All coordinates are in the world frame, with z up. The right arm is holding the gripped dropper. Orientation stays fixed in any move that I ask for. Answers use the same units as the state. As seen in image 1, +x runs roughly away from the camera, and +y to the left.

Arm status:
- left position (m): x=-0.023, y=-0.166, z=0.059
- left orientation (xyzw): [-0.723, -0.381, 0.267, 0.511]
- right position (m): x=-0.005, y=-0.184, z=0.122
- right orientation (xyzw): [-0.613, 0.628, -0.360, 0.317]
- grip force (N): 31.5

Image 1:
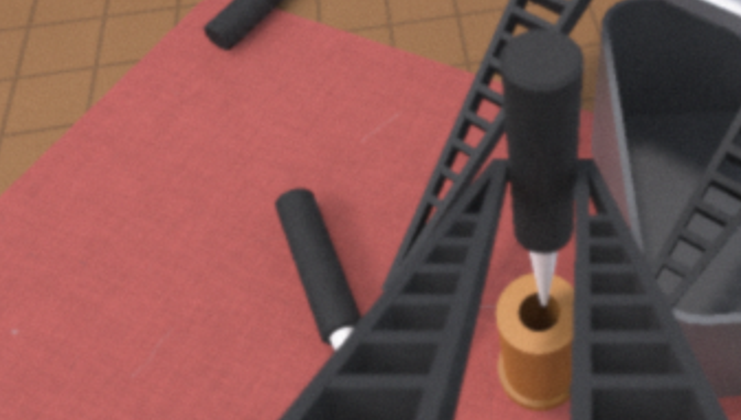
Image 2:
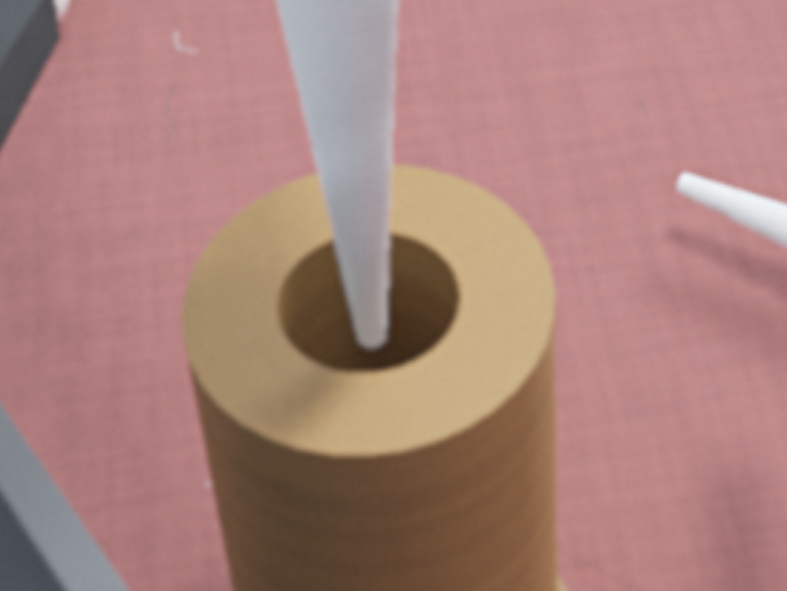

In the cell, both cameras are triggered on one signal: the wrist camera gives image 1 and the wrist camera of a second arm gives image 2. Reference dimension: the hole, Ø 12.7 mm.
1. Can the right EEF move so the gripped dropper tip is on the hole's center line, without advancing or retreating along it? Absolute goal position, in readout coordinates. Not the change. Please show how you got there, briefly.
Now at x=-0.005, y=-0.184, z=0.122
Move by x=-0.003, y=0.002, z=0.000
x: -0.005 - 0.003 = -0.008
y: -0.184 + 0.002 = -0.182
z: 0.122 + 0.000 = 0.122
Final answer: x=-0.008, y=-0.182, z=0.122
